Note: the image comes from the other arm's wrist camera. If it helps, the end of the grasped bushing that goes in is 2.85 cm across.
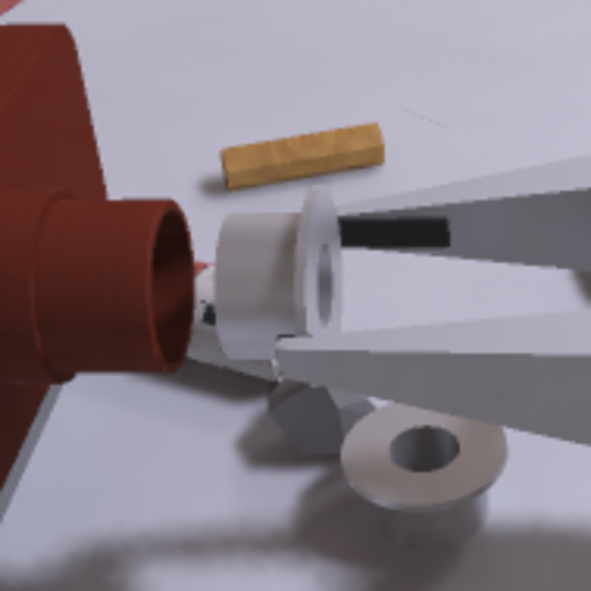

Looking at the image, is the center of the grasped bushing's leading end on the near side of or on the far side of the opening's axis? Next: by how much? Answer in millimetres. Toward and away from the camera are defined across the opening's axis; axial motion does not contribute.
Hard to tell from this view: probably between 5.0 mm to the near side and 5.0 mm to the far side. I'd look again from closer, or from another side.

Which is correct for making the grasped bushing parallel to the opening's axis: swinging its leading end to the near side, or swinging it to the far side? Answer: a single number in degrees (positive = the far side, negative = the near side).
0

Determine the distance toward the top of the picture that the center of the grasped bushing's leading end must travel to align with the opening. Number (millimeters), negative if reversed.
-0.1
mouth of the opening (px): x=173, y=286
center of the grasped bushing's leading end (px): x=232, y=285
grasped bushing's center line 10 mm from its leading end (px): x=282, y=286
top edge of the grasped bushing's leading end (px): x=232, y=212
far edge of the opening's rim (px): x=193, y=286
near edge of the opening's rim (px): x=151, y=286
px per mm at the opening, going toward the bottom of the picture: 5.1
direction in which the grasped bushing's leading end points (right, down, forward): [-0.99, 0.00, 0.15]
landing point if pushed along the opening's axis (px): x=173, y=286
